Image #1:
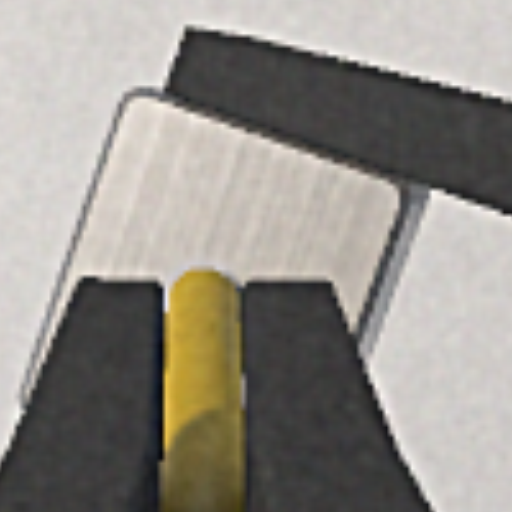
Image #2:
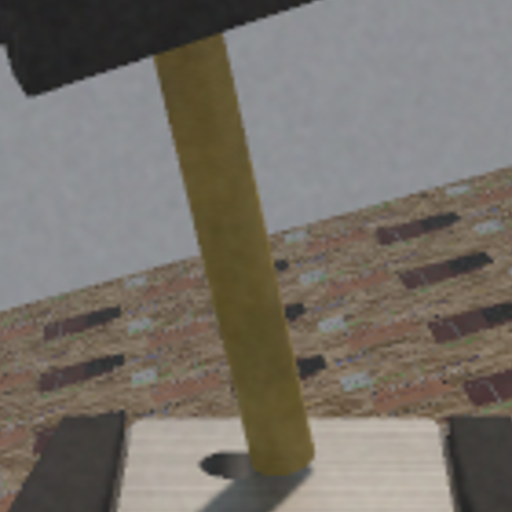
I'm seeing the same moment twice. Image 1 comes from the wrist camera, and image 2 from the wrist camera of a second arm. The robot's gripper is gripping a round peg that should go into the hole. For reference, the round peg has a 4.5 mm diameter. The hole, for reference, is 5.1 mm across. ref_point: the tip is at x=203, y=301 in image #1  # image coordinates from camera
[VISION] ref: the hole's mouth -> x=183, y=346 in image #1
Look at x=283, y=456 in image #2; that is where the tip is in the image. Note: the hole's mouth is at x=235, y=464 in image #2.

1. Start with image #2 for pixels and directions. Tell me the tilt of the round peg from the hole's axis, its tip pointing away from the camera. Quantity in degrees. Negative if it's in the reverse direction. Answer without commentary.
13
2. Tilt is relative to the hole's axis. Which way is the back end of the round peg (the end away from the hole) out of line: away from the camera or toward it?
Toward it
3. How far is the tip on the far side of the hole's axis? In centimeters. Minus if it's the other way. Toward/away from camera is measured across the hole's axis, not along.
-0.03
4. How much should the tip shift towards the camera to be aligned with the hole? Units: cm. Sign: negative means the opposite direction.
-0.03
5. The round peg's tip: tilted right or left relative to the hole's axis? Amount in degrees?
11° right
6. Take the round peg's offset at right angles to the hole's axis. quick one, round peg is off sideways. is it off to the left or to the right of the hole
to the right
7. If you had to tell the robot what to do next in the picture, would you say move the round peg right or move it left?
I'd say move it left.
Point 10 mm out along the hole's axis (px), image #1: x=157, y=361
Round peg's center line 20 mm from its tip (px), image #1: x=202, y=412
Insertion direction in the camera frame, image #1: [0.26, -0.06, 0.96]
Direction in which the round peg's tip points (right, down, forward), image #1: [0.11, -0.30, 0.95]
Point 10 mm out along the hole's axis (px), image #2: x=234, y=328
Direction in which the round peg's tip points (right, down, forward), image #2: [0.25, 0.81, 0.54]
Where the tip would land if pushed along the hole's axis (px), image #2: x=283, y=466
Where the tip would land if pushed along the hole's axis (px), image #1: x=205, y=300
